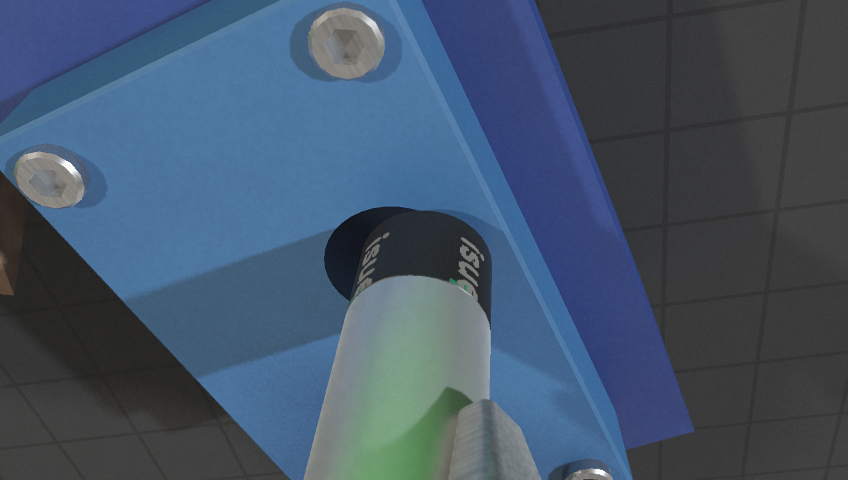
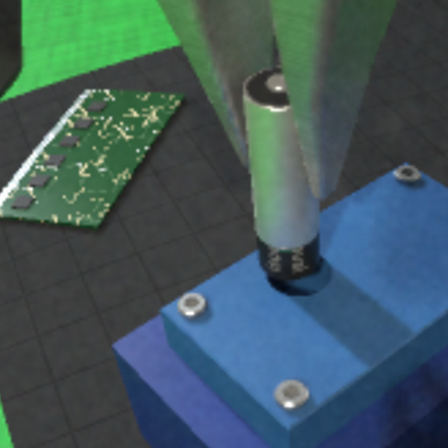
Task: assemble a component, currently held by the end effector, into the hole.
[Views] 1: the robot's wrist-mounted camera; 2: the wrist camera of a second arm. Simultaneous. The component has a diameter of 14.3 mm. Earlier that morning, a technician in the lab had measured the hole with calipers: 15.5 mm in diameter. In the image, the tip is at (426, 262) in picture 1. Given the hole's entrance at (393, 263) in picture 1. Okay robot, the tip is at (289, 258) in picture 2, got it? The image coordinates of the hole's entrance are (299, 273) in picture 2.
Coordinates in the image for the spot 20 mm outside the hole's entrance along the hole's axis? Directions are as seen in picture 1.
(384, 400)
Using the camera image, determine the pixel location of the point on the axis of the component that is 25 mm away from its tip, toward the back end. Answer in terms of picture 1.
(401, 446)
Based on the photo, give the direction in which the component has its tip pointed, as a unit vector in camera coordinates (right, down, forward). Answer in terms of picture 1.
[0.09, -0.58, 0.81]
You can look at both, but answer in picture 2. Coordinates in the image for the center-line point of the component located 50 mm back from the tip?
(280, 85)
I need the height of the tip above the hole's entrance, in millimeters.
2 mm
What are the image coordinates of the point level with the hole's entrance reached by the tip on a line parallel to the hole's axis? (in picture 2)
(289, 263)
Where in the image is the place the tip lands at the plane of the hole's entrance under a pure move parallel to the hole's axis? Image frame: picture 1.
(426, 254)
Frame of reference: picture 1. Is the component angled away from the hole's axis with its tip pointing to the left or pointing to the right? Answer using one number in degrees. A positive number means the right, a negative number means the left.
+5
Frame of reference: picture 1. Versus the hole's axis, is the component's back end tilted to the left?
yes
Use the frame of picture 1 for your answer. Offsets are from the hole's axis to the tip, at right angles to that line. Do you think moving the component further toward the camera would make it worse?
Yes
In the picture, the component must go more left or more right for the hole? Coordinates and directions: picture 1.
More left
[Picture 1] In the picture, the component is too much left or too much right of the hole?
Too much right
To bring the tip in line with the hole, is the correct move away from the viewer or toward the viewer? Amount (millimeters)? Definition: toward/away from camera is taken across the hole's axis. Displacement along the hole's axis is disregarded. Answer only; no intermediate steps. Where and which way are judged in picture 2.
toward, 3 mm
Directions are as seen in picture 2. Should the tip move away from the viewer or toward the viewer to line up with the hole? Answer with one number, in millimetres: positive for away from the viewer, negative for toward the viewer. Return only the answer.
-3
